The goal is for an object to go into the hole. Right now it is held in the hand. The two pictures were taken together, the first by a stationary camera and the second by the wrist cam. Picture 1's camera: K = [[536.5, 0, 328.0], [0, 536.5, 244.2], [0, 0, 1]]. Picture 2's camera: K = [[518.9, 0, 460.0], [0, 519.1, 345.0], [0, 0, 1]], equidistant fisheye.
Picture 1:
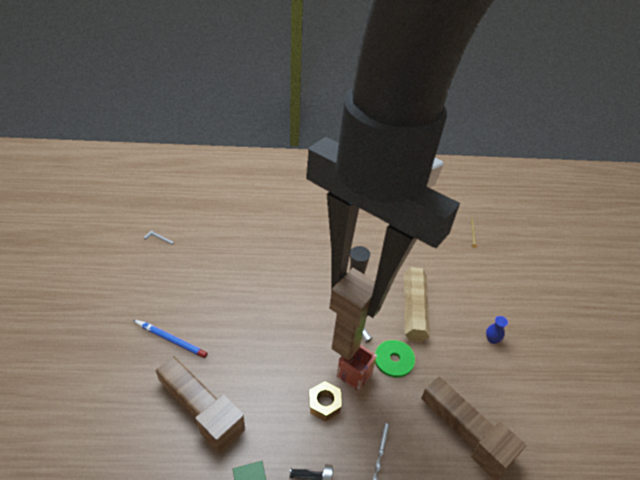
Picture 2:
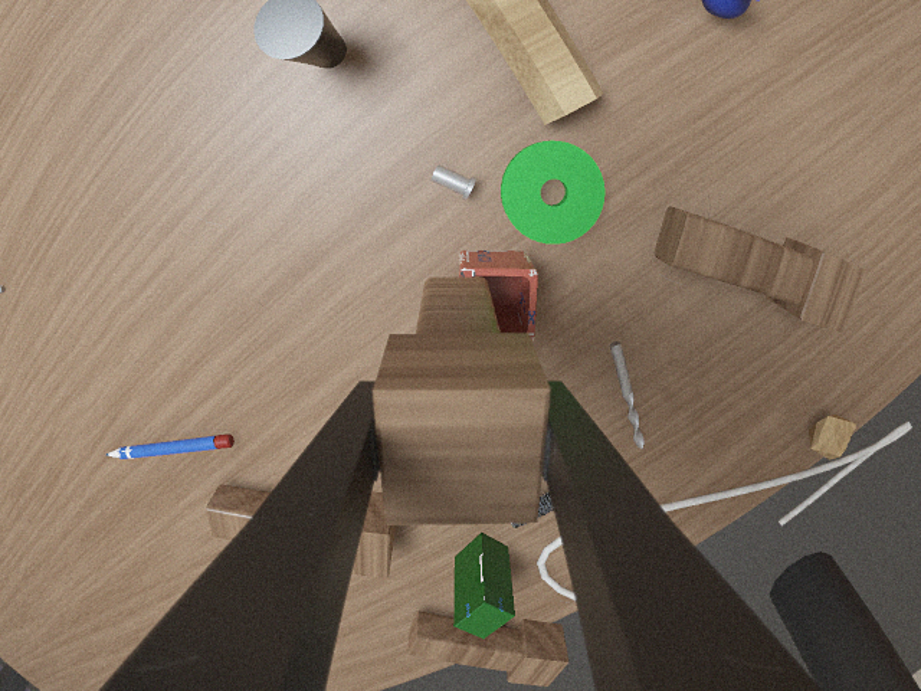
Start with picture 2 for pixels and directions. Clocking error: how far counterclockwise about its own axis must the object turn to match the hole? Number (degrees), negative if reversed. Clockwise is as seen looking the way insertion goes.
0

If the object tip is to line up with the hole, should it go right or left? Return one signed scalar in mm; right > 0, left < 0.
17

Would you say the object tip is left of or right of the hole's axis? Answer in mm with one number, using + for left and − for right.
17

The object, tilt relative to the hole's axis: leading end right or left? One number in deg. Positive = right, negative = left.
-1

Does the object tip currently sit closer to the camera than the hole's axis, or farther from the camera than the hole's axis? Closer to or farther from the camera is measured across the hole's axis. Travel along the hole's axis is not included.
Closer

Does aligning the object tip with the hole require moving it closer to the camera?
No
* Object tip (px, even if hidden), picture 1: (345, 347)
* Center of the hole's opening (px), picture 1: (357, 357)
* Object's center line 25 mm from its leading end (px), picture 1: (348, 334)
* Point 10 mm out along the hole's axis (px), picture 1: (358, 352)
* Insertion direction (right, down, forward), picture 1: [-0.06, 0.68, 0.73]
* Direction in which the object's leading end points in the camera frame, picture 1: [-0.08, 0.67, 0.74]
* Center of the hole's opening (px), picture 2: (498, 306)
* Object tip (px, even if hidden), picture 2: (456, 306)
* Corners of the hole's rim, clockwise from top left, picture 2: (466, 275), (530, 276), (527, 335), (466, 335)
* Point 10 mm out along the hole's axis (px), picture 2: (499, 314)
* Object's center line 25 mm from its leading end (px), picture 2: (456, 328)
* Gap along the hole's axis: 3 mm
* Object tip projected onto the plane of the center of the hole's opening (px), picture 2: (456, 304)
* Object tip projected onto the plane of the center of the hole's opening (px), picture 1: (345, 348)

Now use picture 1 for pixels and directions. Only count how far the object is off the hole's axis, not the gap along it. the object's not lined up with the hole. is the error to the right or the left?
to the left

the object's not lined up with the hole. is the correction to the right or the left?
to the right
